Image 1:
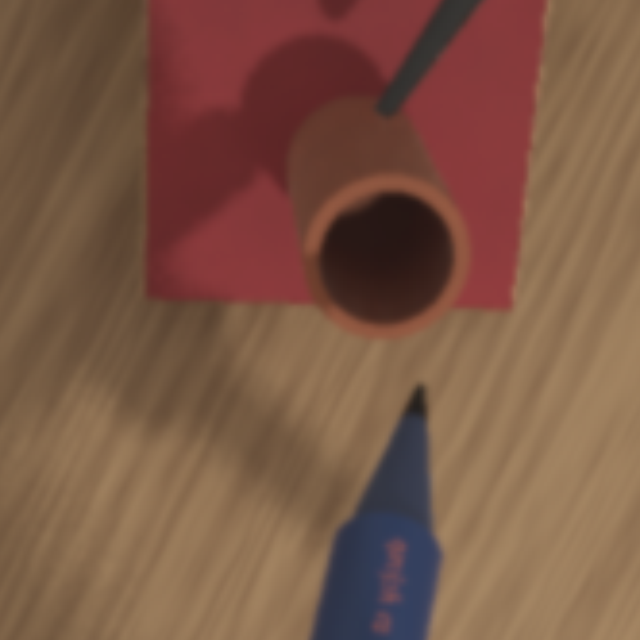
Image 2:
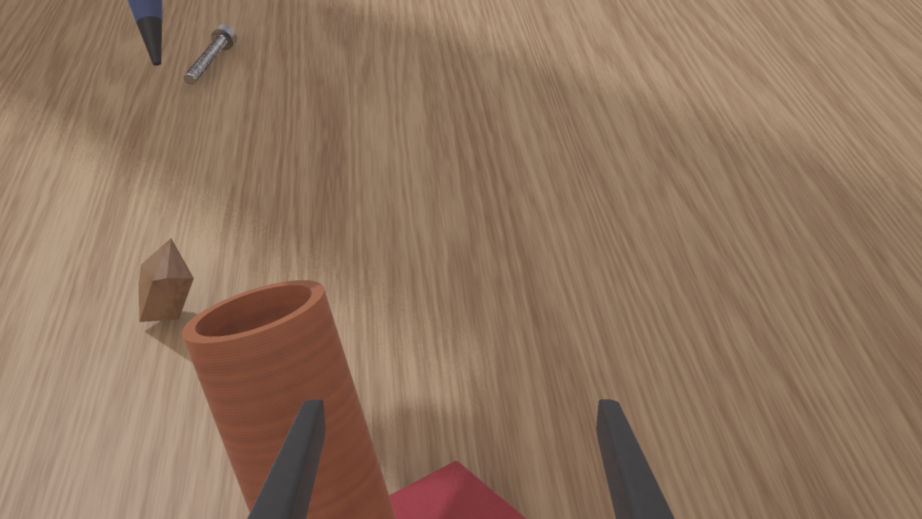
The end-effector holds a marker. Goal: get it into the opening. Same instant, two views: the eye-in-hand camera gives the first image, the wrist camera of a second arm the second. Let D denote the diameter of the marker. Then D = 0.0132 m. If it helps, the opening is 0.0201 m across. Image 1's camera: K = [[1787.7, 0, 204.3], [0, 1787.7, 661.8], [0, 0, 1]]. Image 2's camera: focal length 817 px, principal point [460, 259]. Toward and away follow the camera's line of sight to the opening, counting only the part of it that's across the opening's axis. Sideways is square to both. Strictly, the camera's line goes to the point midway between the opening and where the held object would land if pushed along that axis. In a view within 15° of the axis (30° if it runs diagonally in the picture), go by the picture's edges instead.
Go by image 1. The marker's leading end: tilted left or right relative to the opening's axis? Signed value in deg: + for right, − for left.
19.7
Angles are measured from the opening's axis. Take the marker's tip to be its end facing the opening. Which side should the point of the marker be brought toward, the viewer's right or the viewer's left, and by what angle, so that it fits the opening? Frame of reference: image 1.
The viewer's left, 19.7°
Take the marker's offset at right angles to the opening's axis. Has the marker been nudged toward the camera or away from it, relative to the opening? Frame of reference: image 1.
Away from it
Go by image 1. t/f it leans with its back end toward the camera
false
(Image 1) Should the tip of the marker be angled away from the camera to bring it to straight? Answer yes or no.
yes
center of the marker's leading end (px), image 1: [420, 387]
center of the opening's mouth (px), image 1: [386, 259]
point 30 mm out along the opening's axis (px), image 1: [406, 320]
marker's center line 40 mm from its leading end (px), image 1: [372, 624]
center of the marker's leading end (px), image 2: [157, 63]
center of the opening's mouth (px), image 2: [254, 309]
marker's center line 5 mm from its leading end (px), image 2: [151, 34]
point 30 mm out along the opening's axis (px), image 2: [194, 138]
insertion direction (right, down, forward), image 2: [0.24, 0.92, 0.31]
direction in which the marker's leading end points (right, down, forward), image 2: [0.23, 0.96, -0.15]
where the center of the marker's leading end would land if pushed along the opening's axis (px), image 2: [241, 305]
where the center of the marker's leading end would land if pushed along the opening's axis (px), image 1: [390, 292]
